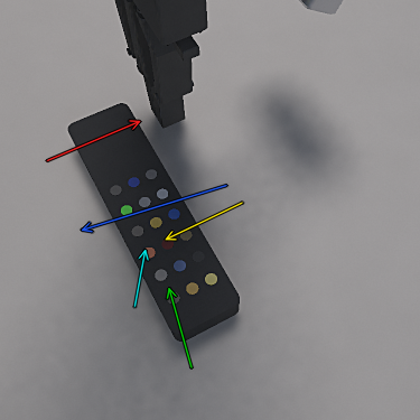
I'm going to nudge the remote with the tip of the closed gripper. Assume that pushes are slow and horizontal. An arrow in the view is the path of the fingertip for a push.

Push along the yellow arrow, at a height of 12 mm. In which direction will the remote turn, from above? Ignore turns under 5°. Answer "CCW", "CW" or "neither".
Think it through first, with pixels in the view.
The push goes from (242, 202) to (166, 239).
In the view, it goes mostly left.
The center of mass is at (149, 214).
The push's line passes below the center of mass.
Pushing left, below the center of mass, turns it clockwise.
Answer: CW
